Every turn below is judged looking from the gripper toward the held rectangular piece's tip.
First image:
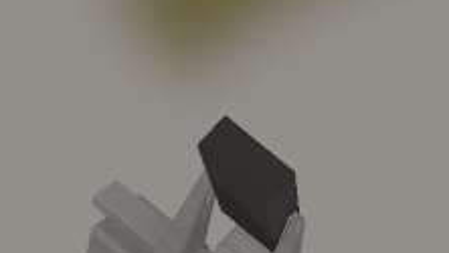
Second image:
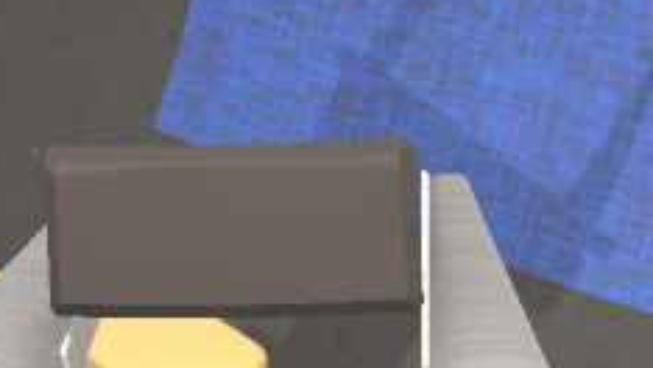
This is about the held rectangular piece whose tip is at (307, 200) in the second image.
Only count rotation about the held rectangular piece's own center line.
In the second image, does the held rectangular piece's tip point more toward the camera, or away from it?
away
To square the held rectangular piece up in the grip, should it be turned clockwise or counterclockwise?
clockwise
